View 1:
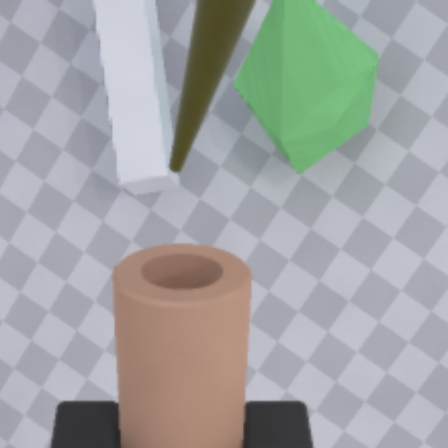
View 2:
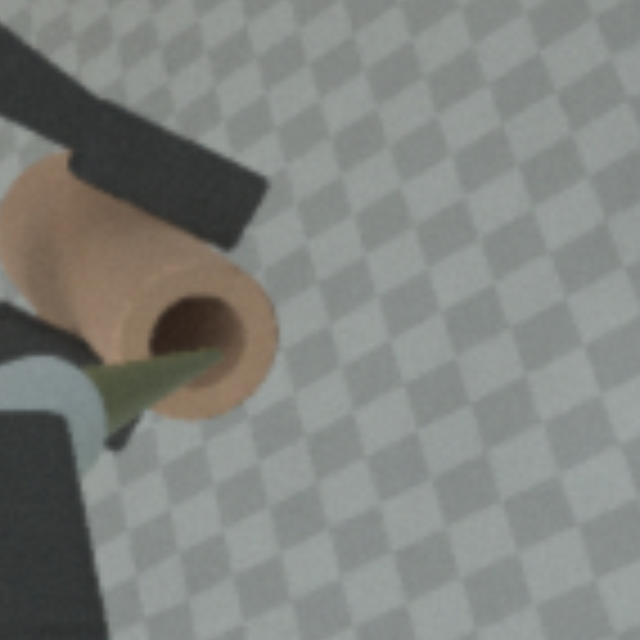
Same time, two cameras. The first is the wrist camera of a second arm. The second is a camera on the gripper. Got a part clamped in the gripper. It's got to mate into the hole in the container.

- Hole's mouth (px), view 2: x=197, y=342
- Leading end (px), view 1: x=175, y=167
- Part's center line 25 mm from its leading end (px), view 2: x=84, y=406

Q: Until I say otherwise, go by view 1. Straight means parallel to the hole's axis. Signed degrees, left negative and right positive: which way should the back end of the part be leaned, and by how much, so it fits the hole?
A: -12°
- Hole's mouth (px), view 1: x=182, y=270
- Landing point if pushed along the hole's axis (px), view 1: x=175, y=277

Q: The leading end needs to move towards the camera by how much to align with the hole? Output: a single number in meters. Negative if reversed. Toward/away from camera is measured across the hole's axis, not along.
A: -0.001
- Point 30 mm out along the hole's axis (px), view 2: x=294, y=430

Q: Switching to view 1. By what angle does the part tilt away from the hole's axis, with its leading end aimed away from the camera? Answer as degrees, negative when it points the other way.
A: 32

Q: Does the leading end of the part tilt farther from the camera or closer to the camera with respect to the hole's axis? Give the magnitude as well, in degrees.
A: Farther, 32°
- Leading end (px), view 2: x=216, y=355
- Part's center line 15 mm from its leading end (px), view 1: x=216, y=29
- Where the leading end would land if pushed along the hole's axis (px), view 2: x=186, y=328

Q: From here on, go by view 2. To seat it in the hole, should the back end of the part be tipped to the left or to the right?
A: right

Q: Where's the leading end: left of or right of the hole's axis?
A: Left

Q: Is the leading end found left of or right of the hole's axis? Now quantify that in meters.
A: Left, 0.001 m
